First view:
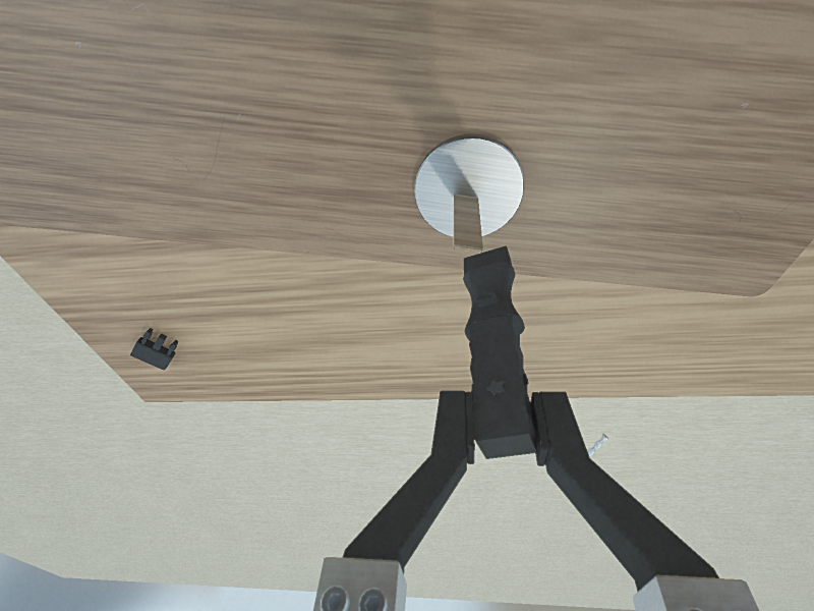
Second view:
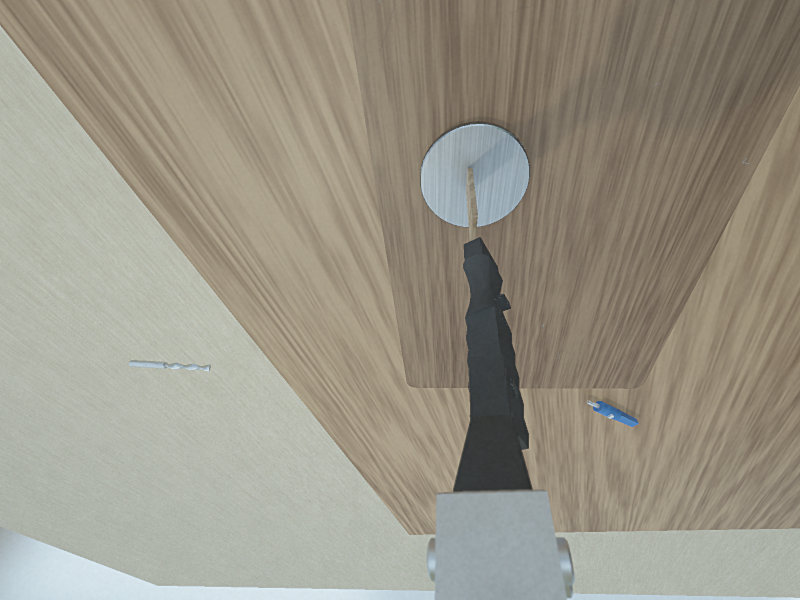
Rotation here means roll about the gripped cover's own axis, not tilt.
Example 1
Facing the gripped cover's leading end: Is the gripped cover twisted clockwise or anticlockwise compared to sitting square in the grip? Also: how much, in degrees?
18 degrees clockwise

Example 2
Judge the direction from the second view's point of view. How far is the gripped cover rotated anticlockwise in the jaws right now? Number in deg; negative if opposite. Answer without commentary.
18

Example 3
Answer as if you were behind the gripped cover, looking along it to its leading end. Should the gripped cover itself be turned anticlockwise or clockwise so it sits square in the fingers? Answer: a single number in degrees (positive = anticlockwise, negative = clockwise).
-18

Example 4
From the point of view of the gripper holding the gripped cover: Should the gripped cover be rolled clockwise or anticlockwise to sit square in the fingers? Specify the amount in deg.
18 degrees clockwise
